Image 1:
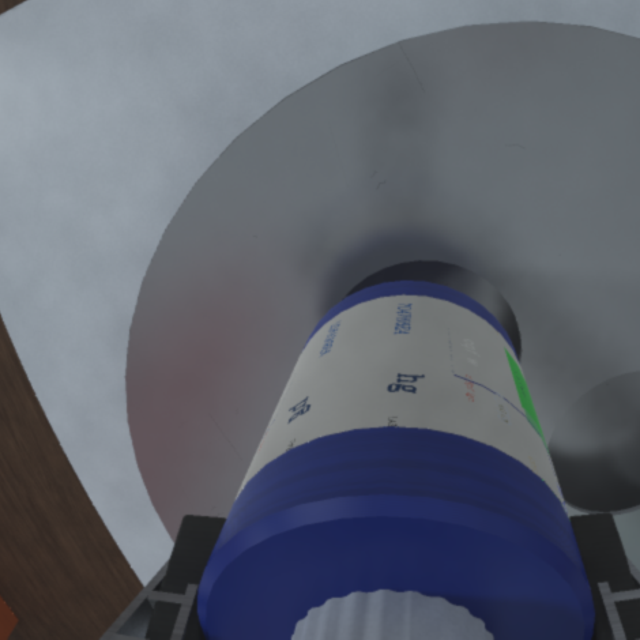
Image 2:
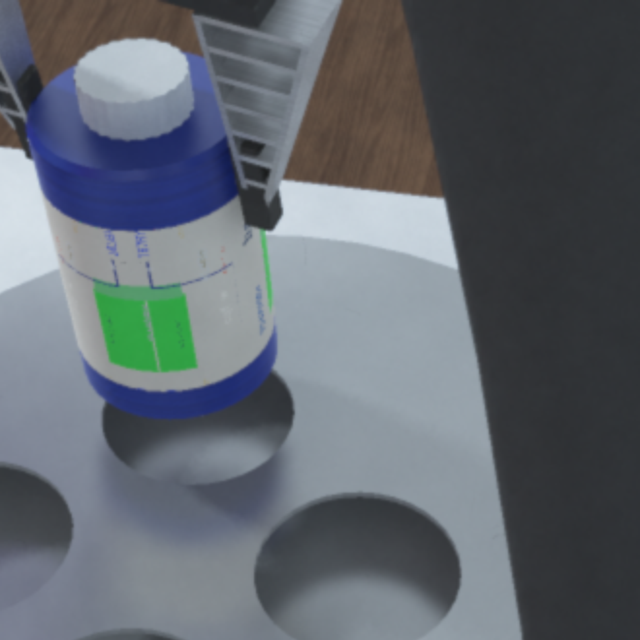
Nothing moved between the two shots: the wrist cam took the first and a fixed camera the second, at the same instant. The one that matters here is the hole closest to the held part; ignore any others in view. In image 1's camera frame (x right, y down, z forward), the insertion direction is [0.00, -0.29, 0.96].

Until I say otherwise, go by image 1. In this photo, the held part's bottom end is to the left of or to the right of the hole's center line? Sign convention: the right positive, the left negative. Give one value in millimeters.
-4.9
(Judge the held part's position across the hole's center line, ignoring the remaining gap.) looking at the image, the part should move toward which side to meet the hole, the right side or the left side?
the right side
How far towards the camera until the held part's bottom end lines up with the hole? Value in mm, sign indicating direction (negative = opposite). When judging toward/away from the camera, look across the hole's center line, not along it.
-2.5
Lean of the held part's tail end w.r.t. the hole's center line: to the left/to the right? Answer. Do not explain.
left
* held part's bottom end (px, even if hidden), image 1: [409, 383]
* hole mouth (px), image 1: [423, 356]
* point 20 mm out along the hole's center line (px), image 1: [426, 384]
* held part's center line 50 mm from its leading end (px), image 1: [403, 487]
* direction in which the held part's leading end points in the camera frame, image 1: [0.05, -0.29, 0.96]
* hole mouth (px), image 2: [198, 412]
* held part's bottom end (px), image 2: [182, 355]
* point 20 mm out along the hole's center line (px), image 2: [193, 370]
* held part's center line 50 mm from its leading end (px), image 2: [160, 234]
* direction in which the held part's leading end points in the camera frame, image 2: [0.00, 0.66, 0.76]
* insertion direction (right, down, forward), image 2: [-0.03, 0.64, 0.77]
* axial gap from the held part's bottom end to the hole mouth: 23.1 mm
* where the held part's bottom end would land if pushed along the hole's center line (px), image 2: [188, 404]
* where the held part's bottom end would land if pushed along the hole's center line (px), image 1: [408, 350]
